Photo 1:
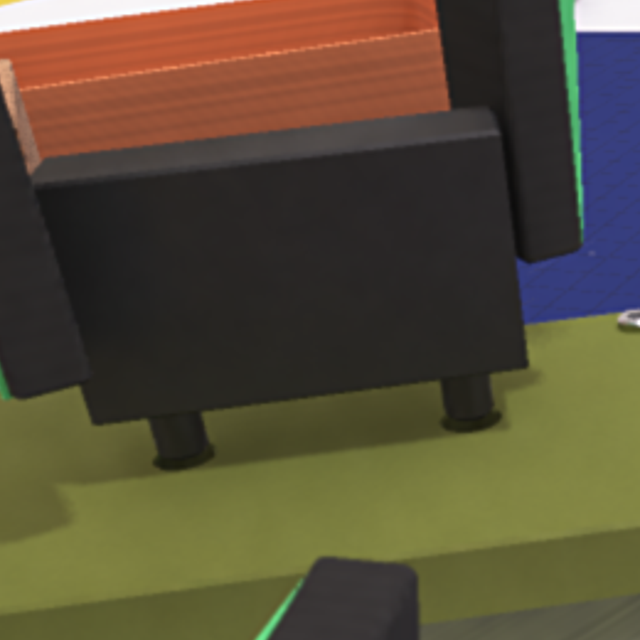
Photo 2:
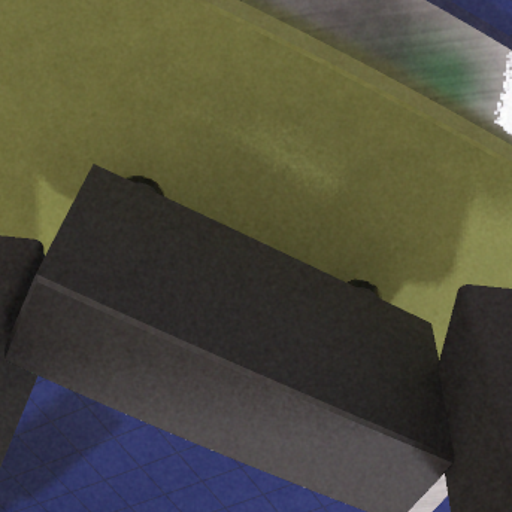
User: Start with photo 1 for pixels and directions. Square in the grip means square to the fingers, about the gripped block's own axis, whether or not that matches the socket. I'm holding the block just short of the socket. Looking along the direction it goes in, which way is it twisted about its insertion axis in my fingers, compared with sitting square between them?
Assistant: Clockwise
